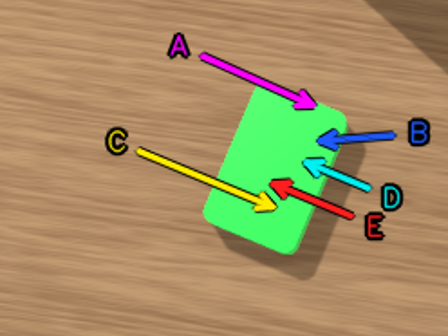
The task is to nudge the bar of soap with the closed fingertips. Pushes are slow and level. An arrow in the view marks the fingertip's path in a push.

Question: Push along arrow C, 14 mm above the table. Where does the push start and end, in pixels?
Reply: From [139, 151] to [272, 207]

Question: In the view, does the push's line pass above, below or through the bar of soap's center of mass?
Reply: Below it

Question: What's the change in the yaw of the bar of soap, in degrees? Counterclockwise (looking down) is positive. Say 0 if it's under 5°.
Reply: 36
